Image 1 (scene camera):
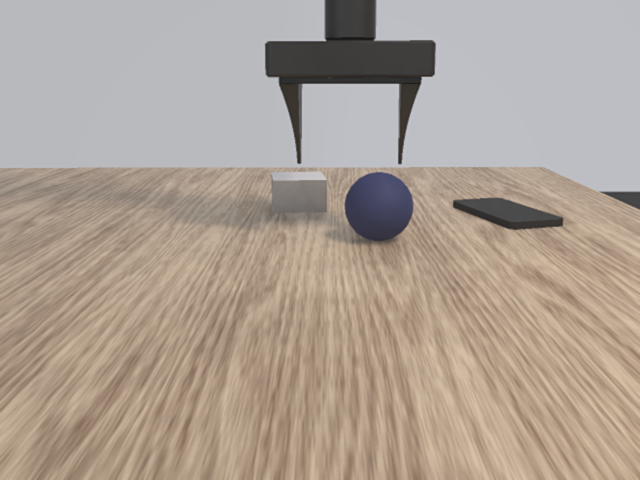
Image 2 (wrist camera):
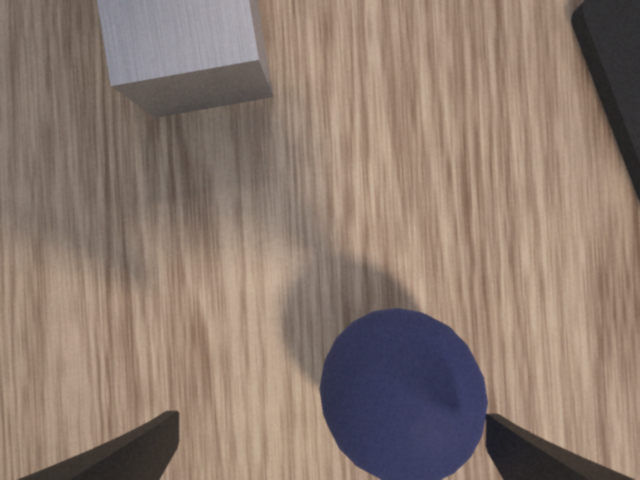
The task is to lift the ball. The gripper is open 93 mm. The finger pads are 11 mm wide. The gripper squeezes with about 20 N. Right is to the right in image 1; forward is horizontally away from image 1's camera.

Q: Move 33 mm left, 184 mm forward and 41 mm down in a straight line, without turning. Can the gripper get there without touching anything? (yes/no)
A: no
